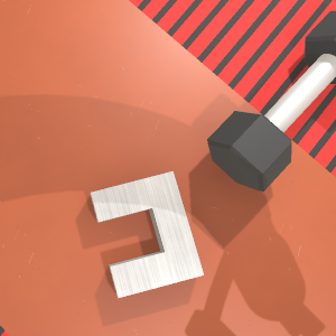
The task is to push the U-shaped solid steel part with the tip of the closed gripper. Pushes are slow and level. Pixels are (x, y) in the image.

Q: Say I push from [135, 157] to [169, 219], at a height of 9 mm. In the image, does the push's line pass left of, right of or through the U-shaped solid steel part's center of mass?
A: Right of it

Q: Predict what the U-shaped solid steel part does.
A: It slides, and turns clockwise by about 20° (seen from above).
